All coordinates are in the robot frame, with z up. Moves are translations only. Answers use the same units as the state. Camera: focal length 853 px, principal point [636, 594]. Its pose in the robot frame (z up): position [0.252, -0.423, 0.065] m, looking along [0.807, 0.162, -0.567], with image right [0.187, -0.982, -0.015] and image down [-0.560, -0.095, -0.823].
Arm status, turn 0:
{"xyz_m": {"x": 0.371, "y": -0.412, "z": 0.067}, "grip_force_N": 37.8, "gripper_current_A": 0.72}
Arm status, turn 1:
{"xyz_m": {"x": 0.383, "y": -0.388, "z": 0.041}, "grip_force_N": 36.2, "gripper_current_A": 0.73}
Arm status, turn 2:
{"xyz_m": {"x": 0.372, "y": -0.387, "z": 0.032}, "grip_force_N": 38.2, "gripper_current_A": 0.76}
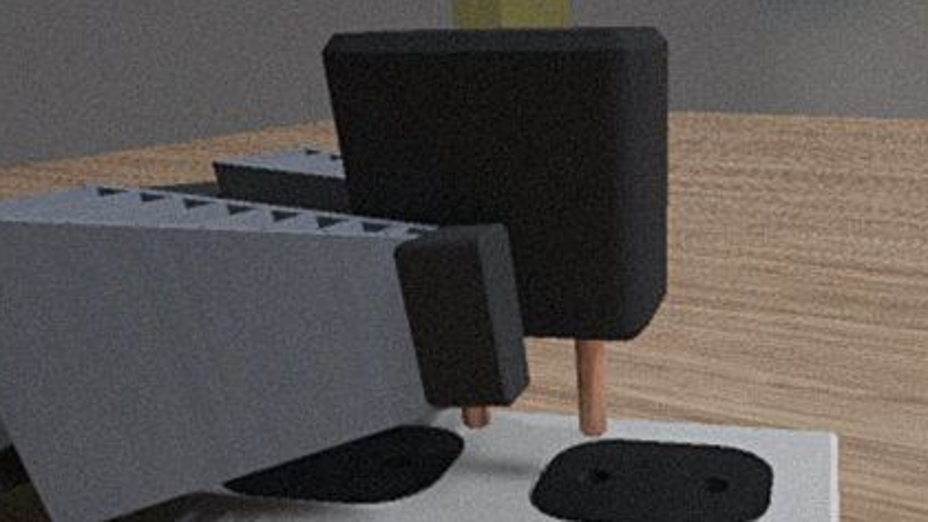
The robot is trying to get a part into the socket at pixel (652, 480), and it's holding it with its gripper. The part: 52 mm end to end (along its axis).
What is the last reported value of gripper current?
0.76 A

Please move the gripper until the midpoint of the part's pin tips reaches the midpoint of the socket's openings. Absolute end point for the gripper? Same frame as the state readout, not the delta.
{"x": 0.372, "y": -0.406, "z": 0.024}

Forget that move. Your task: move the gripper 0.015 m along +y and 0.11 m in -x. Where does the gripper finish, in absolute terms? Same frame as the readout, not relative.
{"x": 0.262, "y": -0.372, "z": 0.032}
